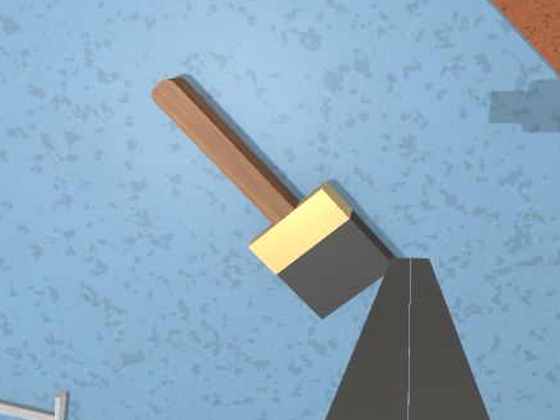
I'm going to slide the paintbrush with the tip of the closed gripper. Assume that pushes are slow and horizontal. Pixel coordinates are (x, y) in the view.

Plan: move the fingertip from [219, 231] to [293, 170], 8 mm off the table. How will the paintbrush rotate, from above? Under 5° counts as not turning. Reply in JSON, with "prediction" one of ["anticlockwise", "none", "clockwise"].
{"prediction": "clockwise"}
